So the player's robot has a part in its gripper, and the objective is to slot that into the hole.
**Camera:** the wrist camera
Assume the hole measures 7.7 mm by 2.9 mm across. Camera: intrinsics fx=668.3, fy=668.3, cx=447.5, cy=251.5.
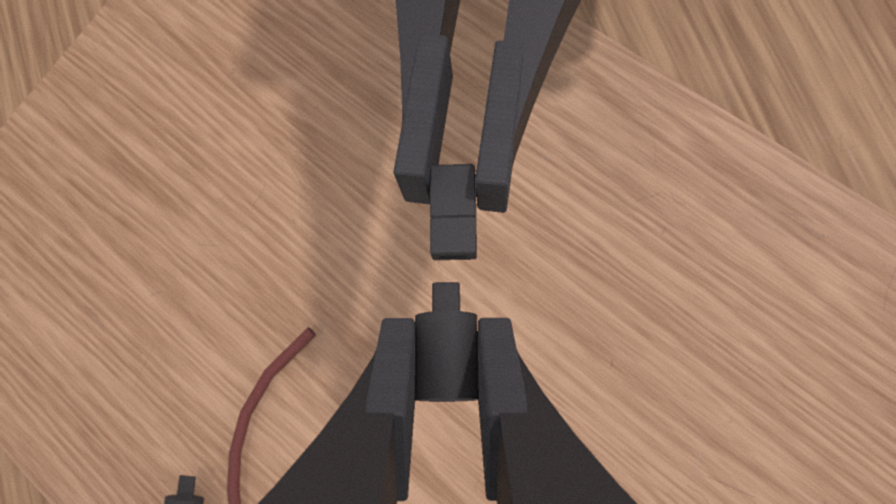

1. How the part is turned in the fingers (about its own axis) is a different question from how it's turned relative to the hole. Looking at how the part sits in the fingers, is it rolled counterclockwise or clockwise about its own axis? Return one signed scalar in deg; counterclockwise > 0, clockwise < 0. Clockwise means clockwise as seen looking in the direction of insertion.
3
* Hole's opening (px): (453, 257)
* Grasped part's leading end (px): (445, 282)
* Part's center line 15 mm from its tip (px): (446, 343)
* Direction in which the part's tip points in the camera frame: [-0.01, -0.96, 0.28]
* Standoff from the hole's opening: 6.6 mm
